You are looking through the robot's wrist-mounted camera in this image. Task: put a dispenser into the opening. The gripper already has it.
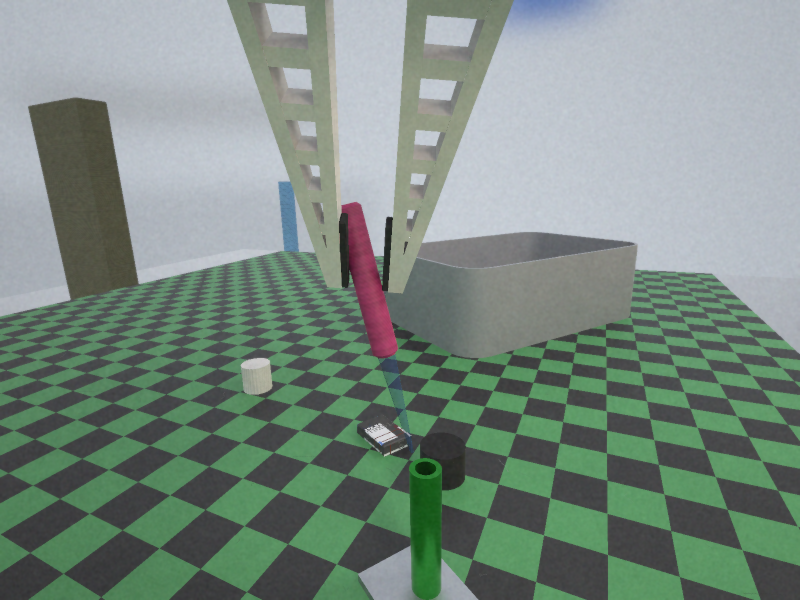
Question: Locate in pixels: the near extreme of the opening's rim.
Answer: (425, 475)
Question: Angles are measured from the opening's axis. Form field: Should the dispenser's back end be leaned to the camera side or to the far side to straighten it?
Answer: The back end should be leaned 2° to the camera side.
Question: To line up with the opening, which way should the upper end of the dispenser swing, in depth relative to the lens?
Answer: Toward the lens
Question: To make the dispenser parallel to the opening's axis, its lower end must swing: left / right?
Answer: left
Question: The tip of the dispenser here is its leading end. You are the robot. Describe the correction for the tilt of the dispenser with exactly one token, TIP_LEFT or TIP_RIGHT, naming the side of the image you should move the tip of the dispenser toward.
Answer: TIP_LEFT
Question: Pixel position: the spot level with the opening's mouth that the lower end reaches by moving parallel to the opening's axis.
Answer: (412, 465)
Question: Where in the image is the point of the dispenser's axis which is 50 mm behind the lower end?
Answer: (369, 292)
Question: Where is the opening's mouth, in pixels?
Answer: (425, 468)
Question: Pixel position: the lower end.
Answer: (412, 452)
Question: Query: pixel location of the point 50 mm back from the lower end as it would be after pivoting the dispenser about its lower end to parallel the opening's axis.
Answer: (409, 289)
